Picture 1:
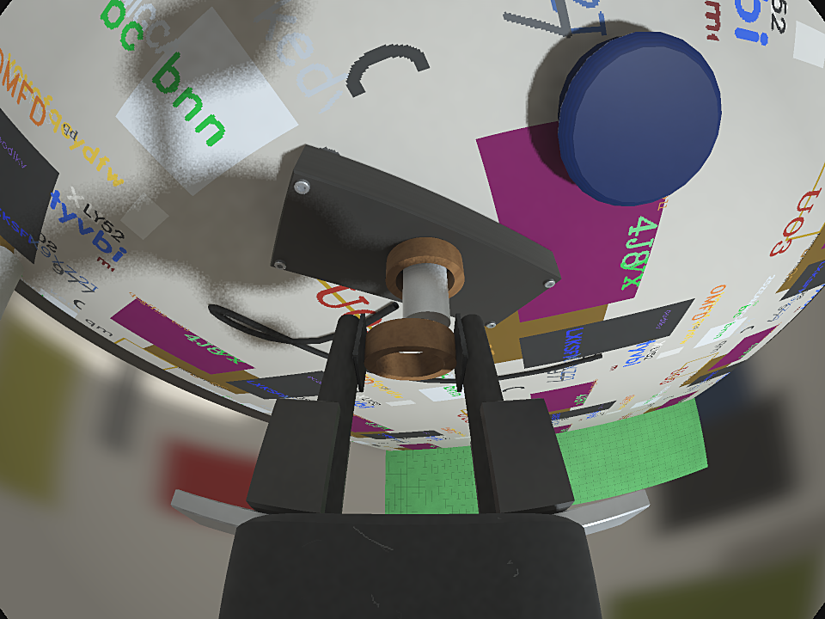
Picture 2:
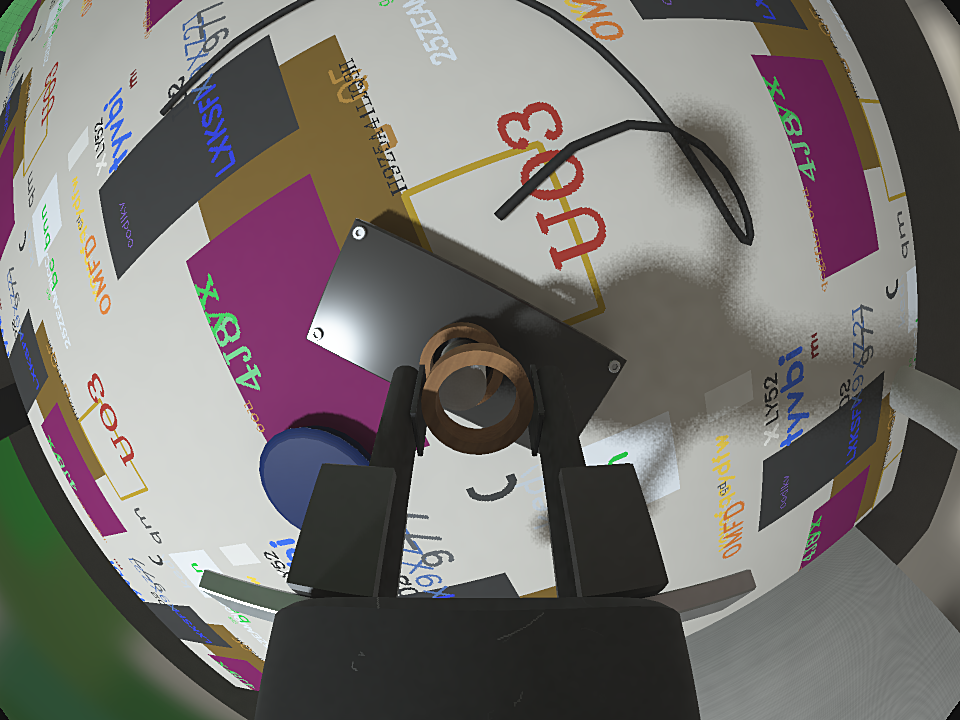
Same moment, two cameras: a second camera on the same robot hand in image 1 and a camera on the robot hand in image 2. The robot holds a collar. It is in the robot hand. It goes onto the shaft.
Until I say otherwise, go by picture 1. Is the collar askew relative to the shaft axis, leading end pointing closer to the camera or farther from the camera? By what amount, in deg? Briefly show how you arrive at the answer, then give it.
Leading end at [410, 339]
10 mm back along its center line: [410, 362]
If it were straight, that would be at [410, 362]
The difference has a component of 0.0 px closer to the camera
At about 0.95 px/mm, that's 0.0 / 0.95 = 0.0 mm
Its rear end leans asin(0.0 / 10) = 0° that way
Answer: 0°
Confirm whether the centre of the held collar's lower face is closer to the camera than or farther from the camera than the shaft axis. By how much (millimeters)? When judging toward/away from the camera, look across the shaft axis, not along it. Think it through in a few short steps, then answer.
Picture 1: leading end at [410, 339], shaft at [426, 324]
Picture 2: leading end at [477, 393], shaft at [458, 385]
Let g be the gap along the axis, d the offset away from picture 1's camera, and s the offset to the right in picture 1
s ≈ -6.9 mm
In picture 1 it looks 6.4 mm out along the axis: 0.87 g + 0.49 d + 0.01 s = 6.4
In picture 2 it looks 1.8 mm out along the axis: 0.33 g - 0.93 d + 0.18 s = 1.8
Solving: g = 7.7 mm, d = -0.5 mm
Answer: closer, 0.5 mm
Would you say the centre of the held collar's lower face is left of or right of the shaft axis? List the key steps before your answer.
Leading end at [410, 339], shaft at [426, 324]
Gap along the axis ≈ 7.7 mm
Pushed straight on, it lands at [410, 323]
Its miss has a component of 16.3 px left
Scale that way ≈ 2.35 px/mm
Offset = 16.3 / 2.35 = 6.9 mm
Answer: left
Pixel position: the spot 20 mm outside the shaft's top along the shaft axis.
[427, 367]
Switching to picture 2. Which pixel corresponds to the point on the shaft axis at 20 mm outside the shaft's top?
[455, 405]
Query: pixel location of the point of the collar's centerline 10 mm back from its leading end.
[477, 404]
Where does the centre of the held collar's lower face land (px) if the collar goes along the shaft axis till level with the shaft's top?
[477, 386]
